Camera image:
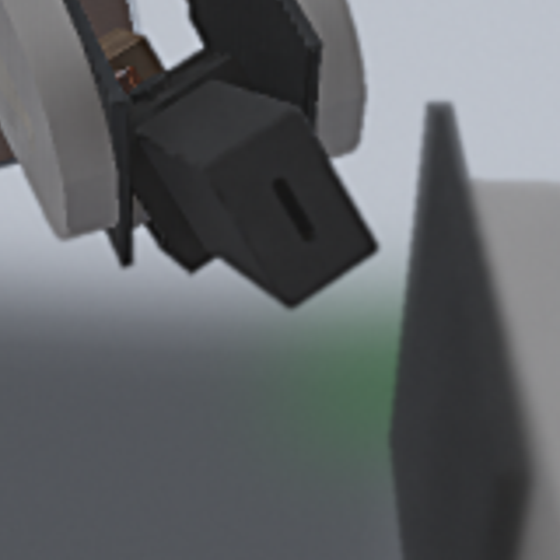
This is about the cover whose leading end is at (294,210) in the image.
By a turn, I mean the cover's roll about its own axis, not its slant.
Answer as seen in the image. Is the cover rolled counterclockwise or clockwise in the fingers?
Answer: Counterclockwise
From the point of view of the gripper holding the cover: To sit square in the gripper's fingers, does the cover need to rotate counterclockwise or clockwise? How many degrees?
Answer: Counterclockwise, 17°
